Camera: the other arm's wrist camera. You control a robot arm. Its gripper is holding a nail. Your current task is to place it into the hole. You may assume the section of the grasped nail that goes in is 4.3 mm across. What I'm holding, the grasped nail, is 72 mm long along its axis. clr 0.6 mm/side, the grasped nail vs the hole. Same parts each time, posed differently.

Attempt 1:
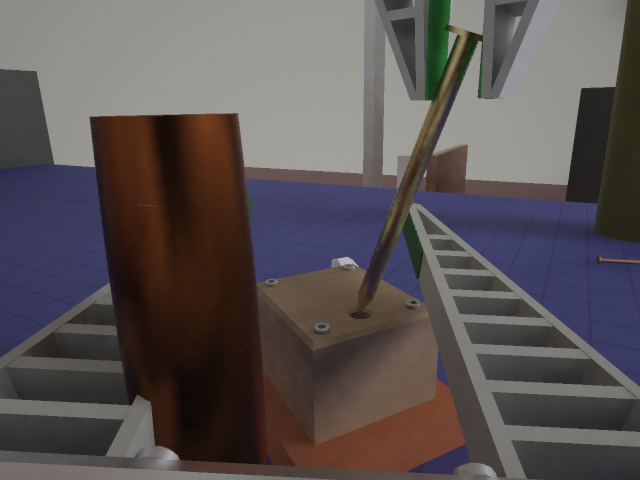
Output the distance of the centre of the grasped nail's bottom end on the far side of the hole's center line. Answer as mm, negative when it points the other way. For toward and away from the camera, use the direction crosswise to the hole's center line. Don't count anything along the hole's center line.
-3
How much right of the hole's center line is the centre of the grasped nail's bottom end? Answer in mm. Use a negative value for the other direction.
-1
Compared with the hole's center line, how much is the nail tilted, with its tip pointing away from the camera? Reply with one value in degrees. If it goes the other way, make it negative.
13
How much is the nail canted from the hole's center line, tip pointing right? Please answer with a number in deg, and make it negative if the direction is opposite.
-17

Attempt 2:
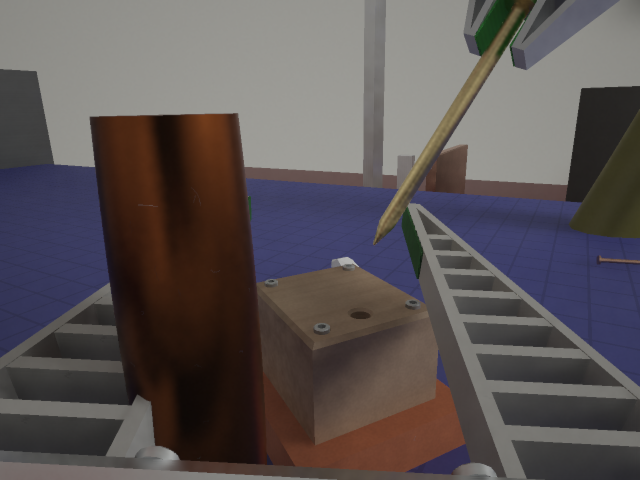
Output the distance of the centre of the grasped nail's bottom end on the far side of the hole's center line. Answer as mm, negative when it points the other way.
2
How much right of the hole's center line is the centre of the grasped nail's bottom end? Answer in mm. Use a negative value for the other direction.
3
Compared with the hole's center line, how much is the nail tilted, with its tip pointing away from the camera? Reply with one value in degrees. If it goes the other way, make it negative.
-14
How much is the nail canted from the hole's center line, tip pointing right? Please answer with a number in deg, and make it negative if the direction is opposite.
-31

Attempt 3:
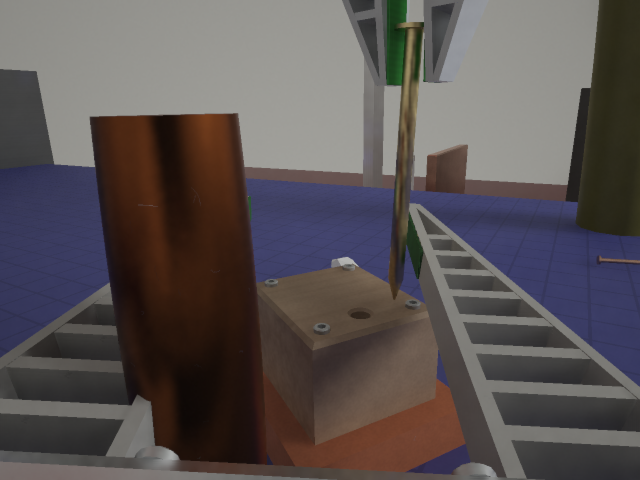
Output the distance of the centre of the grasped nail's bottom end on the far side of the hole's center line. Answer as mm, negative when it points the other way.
7
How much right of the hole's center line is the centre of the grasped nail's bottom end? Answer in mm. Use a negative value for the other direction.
9
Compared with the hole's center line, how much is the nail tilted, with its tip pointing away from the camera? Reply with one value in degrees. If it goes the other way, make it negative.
1
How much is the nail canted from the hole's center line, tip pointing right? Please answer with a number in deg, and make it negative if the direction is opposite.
-2
